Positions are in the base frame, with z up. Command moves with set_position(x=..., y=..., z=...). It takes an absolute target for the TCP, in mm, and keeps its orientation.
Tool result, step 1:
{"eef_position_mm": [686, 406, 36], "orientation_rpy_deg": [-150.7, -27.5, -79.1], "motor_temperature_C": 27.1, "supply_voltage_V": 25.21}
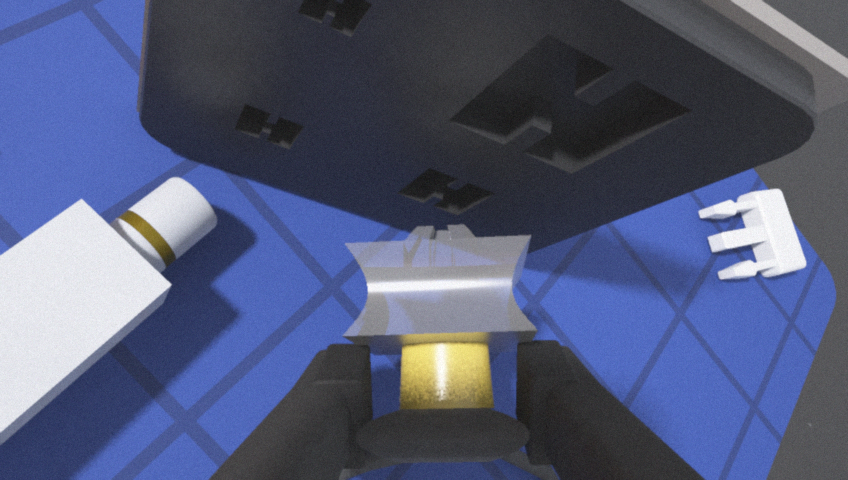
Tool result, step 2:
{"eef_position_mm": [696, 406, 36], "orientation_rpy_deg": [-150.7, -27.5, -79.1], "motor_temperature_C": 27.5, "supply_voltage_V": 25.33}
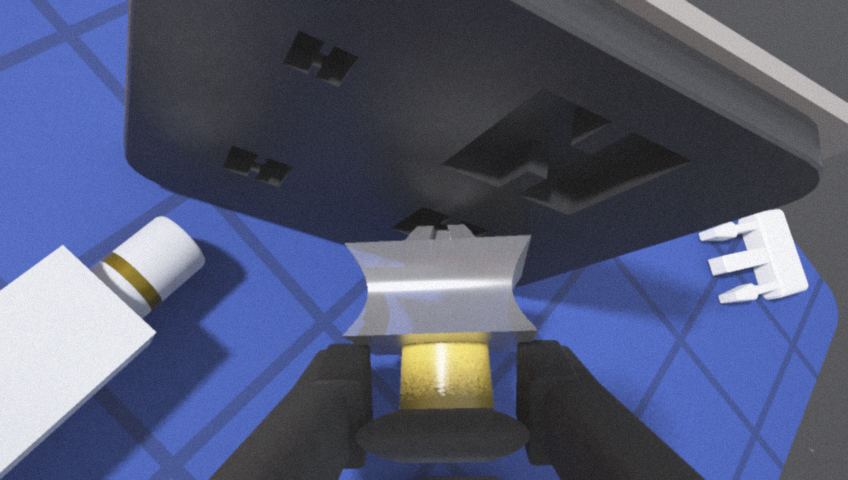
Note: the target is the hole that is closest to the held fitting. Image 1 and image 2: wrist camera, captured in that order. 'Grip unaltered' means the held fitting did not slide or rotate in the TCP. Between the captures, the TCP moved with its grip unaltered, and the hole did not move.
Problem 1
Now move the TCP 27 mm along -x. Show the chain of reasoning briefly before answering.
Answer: Now at [696, 406, 36]
Move by [-27, 0, 0]
x: 696 - 27 = 669
y: 406 + 0 = 406
z: 36 + 0 = 36
Answer: set_position(x=669, y=406, z=36)
